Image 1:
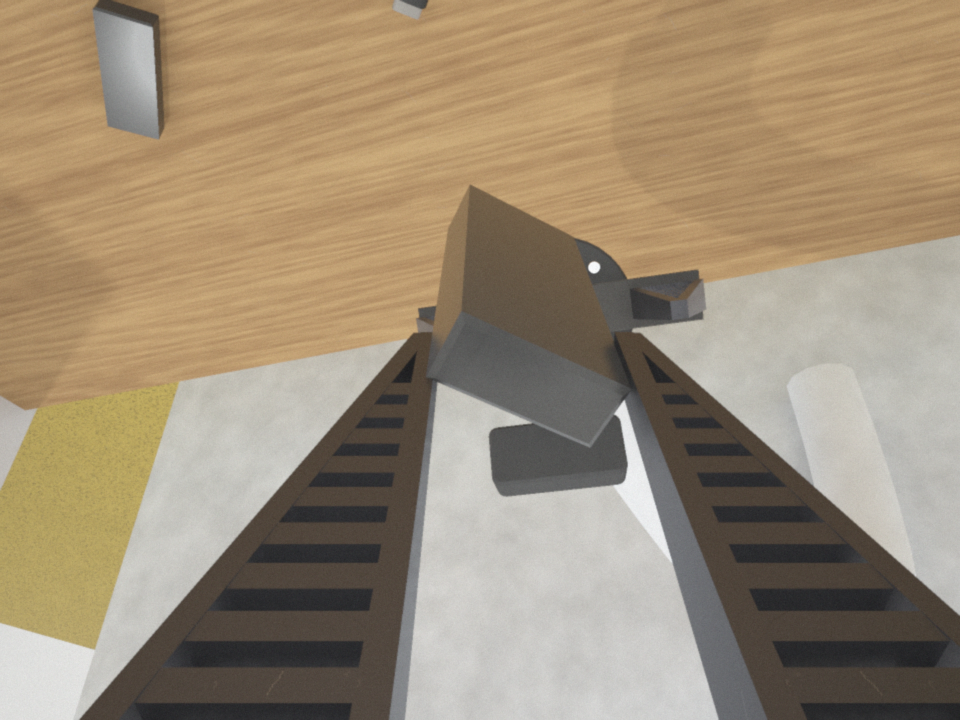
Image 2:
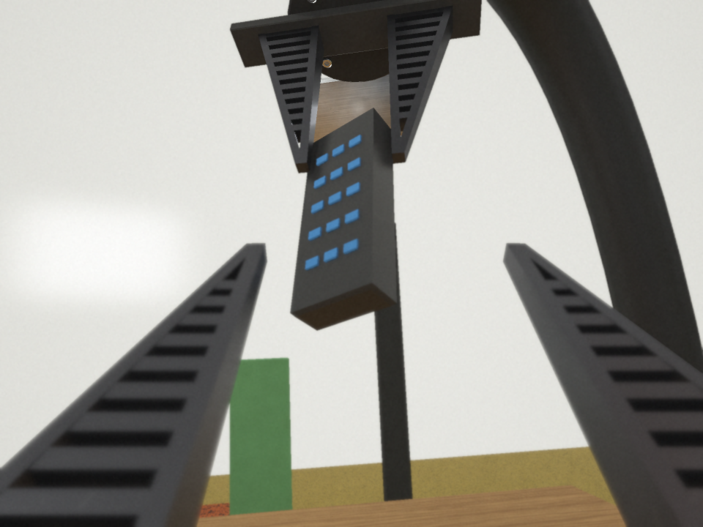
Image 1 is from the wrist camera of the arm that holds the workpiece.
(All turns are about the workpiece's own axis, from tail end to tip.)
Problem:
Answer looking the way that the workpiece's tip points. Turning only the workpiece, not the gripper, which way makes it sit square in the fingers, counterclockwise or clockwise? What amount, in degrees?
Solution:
27° counterclockwise
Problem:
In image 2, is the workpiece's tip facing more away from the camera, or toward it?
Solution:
Toward
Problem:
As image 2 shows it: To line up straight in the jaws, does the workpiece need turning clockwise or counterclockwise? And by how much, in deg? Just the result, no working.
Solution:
27° clockwise
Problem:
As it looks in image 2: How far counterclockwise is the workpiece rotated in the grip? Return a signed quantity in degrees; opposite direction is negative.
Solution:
27
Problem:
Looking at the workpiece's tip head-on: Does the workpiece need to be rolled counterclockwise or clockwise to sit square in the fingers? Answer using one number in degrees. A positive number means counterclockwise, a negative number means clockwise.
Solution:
-27
